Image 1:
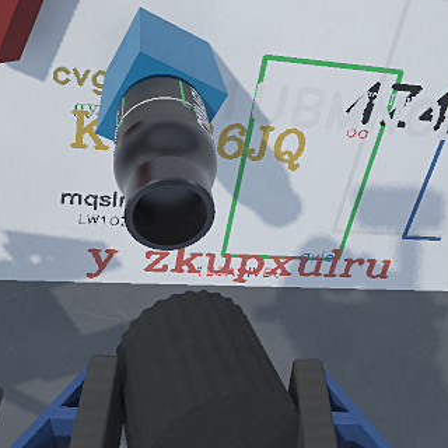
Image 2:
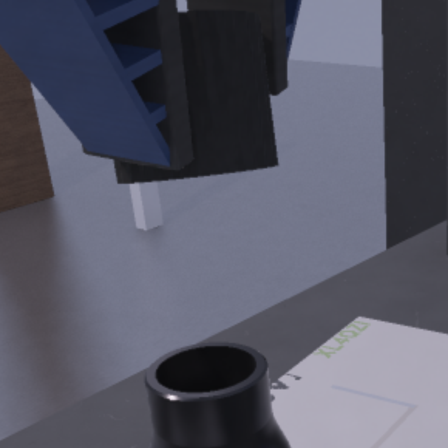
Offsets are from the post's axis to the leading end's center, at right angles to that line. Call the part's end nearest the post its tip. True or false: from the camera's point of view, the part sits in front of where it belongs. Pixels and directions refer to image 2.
True

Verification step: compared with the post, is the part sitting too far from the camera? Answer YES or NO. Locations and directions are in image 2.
NO

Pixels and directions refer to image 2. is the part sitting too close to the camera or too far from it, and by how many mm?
too close to the camera, 1.4 mm

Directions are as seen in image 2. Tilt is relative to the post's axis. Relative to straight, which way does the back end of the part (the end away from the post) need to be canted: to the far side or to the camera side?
Camera side

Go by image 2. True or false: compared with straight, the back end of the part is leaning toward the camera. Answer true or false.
false

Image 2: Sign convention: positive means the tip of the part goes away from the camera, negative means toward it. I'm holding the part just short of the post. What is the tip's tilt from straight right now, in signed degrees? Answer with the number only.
-13

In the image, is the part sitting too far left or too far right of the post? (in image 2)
Right

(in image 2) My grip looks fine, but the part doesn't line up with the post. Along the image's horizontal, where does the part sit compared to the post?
To the right of it.

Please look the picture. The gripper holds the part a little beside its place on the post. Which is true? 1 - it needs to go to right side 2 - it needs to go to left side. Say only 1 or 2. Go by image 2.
2
